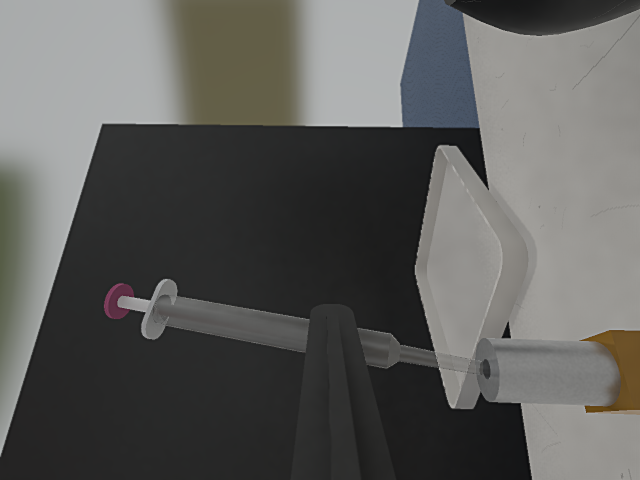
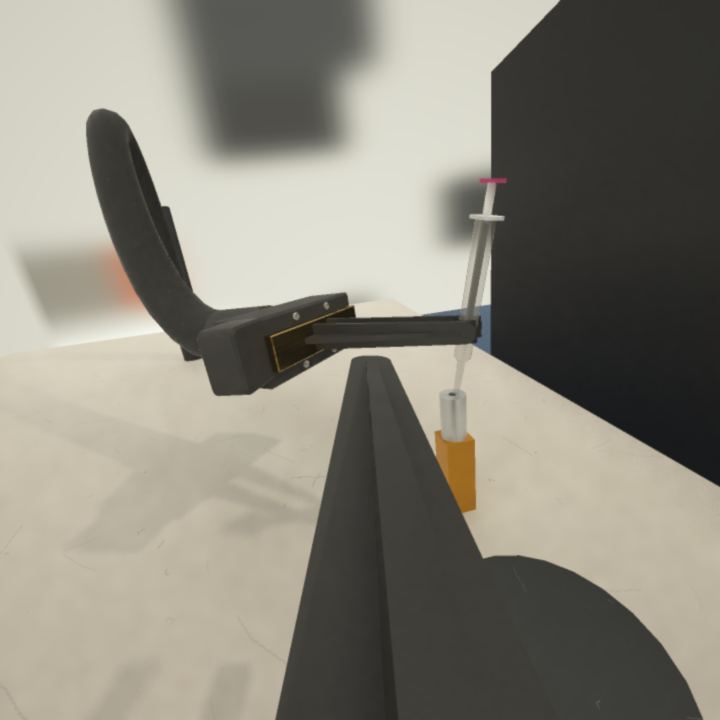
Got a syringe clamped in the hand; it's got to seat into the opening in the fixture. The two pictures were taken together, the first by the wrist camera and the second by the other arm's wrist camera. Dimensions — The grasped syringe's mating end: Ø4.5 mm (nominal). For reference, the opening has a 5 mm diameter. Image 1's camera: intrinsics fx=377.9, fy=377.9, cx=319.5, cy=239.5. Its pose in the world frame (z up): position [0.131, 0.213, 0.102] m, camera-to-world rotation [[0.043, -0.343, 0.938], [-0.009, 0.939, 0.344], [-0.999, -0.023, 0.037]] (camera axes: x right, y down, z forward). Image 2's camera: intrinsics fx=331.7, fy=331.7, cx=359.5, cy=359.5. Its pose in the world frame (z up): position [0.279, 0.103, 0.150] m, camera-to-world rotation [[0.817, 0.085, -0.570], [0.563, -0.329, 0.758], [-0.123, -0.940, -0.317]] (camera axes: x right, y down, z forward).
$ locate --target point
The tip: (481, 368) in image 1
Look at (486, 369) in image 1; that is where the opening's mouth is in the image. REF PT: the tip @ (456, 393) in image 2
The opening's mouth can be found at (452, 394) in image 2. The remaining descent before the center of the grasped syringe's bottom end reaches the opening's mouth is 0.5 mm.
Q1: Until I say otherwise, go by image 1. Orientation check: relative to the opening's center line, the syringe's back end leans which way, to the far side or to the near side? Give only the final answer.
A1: far side
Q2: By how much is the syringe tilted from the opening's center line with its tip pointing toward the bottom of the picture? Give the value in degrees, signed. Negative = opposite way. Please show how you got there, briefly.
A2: Tip at (481, 368)
50 mm back along its center line: (300, 334)
If it were straight, that would be at (293, 361)
The difference has a component of 27.9 px toward the top of the picture
At about 3.69 px/mm, that's 27.9 / 3.69 = 7.6 mm
Its back end leans asin(7.6 / 50) = 9° that way, so its tip points toward the bottom of the picture
Answer: 9
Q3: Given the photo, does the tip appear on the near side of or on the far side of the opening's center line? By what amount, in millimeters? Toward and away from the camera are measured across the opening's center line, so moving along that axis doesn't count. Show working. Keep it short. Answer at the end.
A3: Image 1: tip at (481, 368), opening at (486, 369)
Image 2: tip at (456, 393), opening at (452, 394)
Let g be the gap along the axis, d the offset away from image 1's camera, and s the offset downward in image 1
s ≈ -0.2 mm
In image 1 it looks 1.2 mm out along the axis: 0.93 g + 0.36 d = 1.2
In image 2 it looks 2.1 mm across the axis (right is positive): 0.95 d - 0.3 s = 2.1
Solving: g = 0.5 mm, d = 2.1 mm
Answer: far side, 2.1 mm
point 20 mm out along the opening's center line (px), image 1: (409, 366)
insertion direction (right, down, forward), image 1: [1.00, 0.02, -0.04]
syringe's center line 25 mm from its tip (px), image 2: (462, 355)
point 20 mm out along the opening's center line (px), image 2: (451, 362)
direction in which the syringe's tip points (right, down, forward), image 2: [-0.01, 0.89, 0.45]
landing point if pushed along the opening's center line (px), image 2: (456, 393)
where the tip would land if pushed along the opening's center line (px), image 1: (483, 368)
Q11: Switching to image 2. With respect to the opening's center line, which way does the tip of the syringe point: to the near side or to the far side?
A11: far side
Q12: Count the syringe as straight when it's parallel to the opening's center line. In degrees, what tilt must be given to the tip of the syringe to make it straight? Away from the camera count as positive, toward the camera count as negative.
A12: -6°
